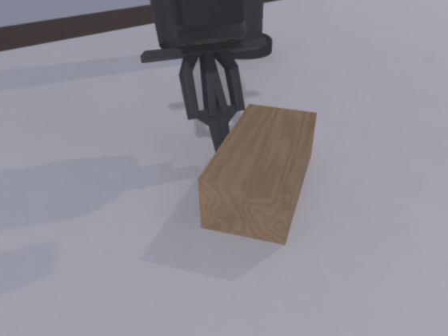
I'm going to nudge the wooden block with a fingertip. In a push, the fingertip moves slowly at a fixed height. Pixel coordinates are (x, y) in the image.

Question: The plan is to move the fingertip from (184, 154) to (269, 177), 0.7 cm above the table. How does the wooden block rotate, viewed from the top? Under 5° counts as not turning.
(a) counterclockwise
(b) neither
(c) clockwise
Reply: c
